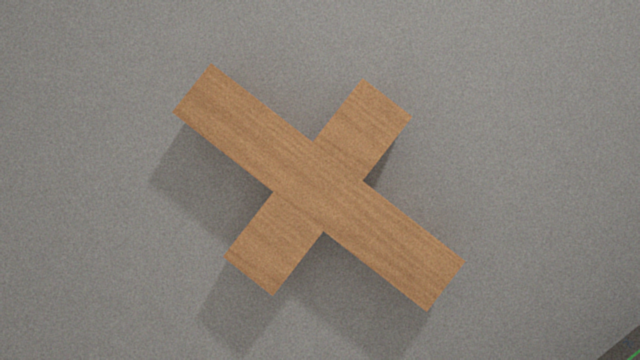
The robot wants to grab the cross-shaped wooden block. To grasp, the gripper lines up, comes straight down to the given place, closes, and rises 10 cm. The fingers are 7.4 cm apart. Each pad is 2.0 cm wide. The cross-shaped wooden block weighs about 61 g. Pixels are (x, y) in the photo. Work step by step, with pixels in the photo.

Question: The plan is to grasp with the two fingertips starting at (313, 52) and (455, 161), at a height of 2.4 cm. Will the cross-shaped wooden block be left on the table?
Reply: Way in: clear.
Between the pads: nothing. They close 0.7 cm short of it.
Answer: Yes
